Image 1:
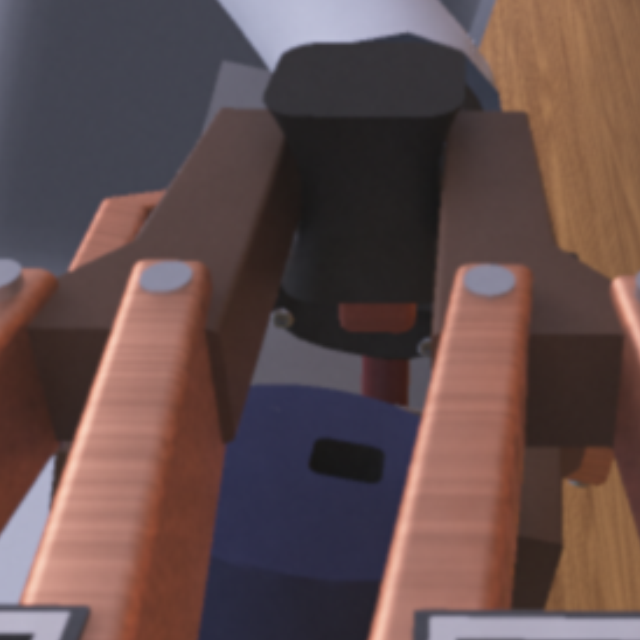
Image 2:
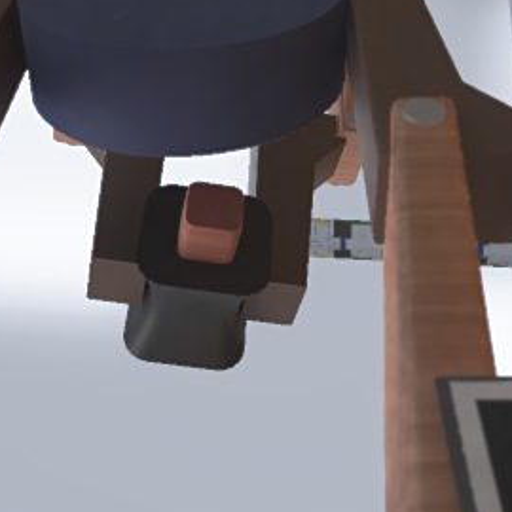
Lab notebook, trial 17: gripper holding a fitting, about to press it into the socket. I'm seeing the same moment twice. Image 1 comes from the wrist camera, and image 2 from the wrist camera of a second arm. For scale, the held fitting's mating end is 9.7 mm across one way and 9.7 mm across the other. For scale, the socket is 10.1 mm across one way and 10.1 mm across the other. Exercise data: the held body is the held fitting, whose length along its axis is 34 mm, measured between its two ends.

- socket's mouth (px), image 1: (347, 459)
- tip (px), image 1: (379, 310)
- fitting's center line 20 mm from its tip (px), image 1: (373, 180)
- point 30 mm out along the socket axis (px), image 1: (391, 255)
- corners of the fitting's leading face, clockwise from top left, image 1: (349, 289), (416, 290), (412, 332), (341, 331)
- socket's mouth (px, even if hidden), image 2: (209, 84)
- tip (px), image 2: (215, 205)
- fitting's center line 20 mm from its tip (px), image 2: (197, 273)
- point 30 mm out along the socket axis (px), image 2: (216, 242)
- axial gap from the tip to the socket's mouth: 22.0 mm
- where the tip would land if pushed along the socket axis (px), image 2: (209, 86)
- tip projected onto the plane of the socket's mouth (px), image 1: (348, 457)
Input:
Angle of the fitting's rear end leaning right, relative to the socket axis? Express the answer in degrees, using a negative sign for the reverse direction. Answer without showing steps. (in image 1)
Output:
-12
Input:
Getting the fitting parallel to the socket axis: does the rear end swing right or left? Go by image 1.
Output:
right
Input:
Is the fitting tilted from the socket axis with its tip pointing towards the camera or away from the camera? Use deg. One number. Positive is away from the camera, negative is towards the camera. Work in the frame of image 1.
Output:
+17
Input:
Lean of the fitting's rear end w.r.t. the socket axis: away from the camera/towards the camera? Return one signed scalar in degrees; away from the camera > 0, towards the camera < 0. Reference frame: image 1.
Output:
-17
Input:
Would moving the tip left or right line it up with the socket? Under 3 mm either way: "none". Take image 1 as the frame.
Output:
none
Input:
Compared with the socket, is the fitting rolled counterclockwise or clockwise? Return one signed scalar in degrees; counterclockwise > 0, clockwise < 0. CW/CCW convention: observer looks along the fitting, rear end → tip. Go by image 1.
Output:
0
